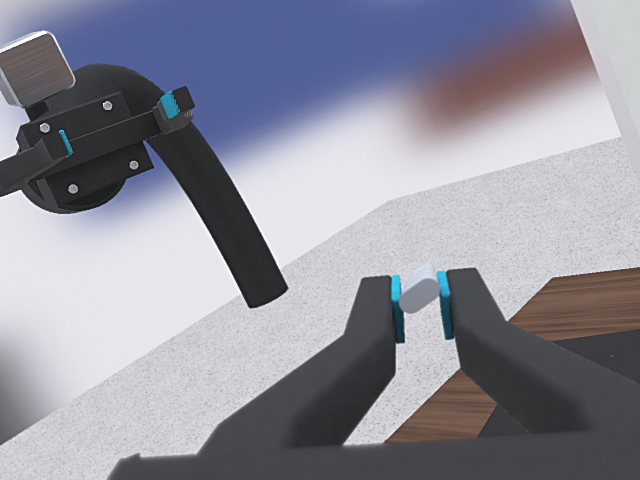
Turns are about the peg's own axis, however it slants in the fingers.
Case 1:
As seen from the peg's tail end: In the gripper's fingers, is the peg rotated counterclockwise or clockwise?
counterclockwise
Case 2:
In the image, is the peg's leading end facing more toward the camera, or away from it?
away
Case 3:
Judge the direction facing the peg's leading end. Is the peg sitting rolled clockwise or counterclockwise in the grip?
clockwise
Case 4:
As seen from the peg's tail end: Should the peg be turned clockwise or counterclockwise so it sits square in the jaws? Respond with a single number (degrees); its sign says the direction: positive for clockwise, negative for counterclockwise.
30
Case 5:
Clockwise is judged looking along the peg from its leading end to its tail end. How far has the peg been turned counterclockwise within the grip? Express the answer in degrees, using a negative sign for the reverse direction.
-30
